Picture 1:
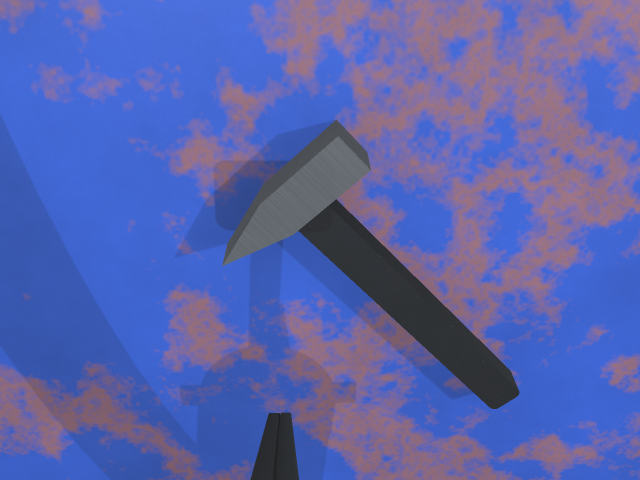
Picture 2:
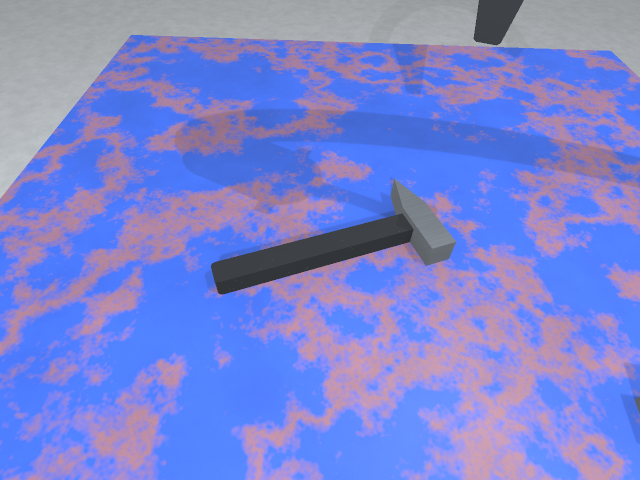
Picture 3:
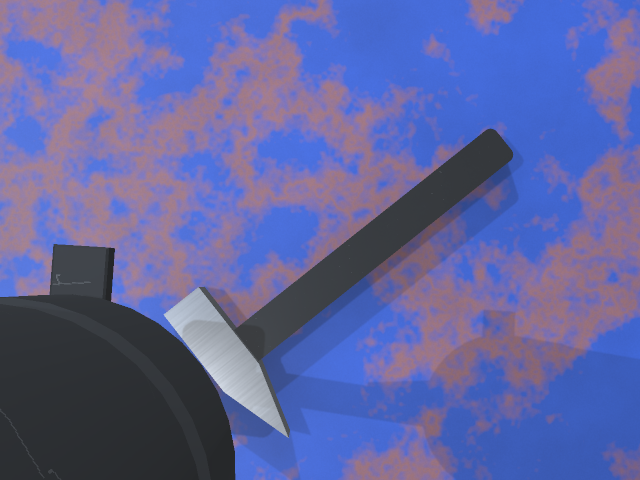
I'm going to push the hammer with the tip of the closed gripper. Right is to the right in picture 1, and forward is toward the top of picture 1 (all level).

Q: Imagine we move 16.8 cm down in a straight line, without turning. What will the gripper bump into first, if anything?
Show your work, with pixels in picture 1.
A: Path of the gripper's tip: [281, 430] to [295, 169]
Height above the table: 16.5 cm to -0.3 cm
After 14.4 cm, a finger hits the hammer at [295, 202].
Answer: The hammer
